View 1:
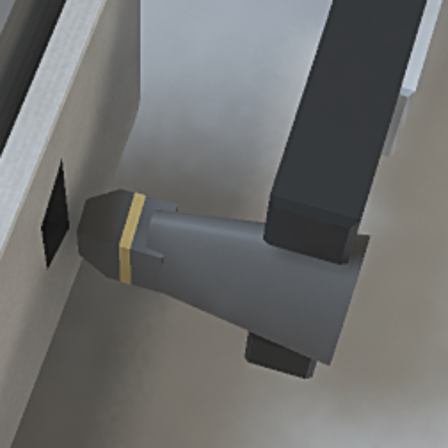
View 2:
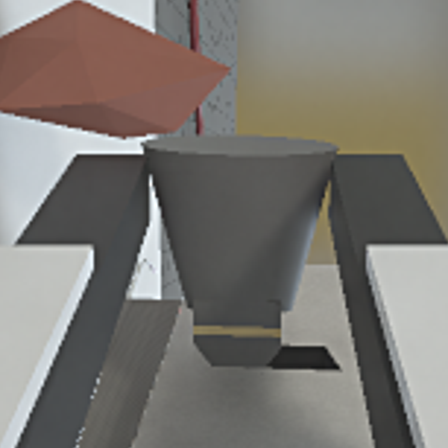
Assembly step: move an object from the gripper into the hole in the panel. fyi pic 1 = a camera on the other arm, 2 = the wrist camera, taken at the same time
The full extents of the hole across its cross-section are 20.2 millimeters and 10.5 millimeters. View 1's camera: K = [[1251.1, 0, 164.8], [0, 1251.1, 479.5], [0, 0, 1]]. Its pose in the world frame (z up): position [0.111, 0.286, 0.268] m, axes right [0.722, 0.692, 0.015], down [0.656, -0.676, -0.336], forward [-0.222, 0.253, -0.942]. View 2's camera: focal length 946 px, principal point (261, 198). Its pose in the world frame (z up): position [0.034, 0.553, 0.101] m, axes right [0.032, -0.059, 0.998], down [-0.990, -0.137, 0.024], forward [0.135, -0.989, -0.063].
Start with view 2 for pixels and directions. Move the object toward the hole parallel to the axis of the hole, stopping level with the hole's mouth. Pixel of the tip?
(239, 369)
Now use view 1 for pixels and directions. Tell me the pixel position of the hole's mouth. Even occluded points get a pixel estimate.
(55, 221)
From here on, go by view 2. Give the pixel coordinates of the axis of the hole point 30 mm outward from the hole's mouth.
(296, 223)
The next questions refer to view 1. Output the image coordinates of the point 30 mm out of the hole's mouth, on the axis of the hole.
(238, 273)
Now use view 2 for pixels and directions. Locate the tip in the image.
(239, 360)
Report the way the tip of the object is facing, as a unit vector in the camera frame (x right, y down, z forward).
[-0.01, 0.95, 0.32]
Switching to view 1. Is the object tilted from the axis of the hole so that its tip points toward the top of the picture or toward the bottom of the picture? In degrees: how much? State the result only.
0 degrees
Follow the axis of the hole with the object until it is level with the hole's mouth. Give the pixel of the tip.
(71, 226)
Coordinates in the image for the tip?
(82, 229)
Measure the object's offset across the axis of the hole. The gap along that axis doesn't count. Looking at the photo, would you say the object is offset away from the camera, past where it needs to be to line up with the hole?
Yes
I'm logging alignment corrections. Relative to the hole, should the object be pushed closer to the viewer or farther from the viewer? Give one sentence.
It should be pushed closer to the viewer.
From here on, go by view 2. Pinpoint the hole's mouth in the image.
(294, 357)
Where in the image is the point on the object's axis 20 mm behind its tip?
(239, 270)
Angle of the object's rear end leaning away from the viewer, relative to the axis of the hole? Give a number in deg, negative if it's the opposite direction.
0
